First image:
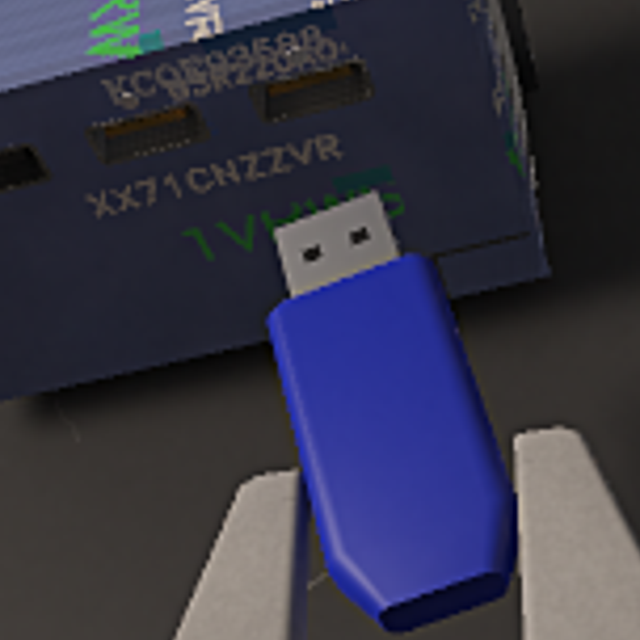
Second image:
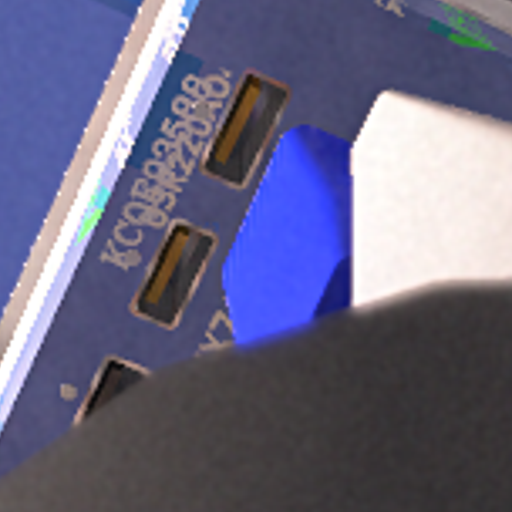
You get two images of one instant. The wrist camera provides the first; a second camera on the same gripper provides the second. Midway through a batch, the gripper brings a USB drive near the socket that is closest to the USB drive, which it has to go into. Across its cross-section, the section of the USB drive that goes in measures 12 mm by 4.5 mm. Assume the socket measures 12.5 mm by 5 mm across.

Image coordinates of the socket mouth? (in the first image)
(312,91)

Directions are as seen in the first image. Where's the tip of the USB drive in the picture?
(331,222)

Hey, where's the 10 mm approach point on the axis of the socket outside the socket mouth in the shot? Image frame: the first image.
(315,153)

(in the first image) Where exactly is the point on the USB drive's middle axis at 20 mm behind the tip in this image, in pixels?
(371,358)

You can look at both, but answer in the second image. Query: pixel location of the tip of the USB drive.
(279,192)

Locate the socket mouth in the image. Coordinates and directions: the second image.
(244,130)

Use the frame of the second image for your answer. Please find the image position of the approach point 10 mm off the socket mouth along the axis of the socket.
(244,158)

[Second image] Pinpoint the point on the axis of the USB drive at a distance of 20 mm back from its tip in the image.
(299,238)

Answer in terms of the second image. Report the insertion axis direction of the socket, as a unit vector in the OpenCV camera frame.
[-0.04, -0.42, 0.91]

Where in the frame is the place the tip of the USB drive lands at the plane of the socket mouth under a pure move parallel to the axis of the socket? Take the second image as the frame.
(277,143)

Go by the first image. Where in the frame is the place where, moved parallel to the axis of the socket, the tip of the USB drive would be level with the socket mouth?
(324,117)

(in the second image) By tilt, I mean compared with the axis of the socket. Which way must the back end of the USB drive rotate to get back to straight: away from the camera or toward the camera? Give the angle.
Away from the camera, 7.8°

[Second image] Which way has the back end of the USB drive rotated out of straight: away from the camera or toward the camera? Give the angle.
Toward the camera, 7.8°

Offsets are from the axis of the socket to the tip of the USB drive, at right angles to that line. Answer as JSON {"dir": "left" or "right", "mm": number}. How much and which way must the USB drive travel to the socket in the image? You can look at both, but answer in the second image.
{"dir": "left", "mm": 3.7}

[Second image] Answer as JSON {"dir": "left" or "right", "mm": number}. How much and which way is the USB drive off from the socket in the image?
{"dir": "right", "mm": 3.7}

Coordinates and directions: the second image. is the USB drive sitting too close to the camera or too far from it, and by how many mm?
too far from the camera, 1.6 mm

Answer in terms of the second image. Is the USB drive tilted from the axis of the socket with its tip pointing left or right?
left

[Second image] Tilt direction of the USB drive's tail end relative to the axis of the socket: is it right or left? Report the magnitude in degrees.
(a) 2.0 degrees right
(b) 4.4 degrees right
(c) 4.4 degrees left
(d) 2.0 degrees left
b
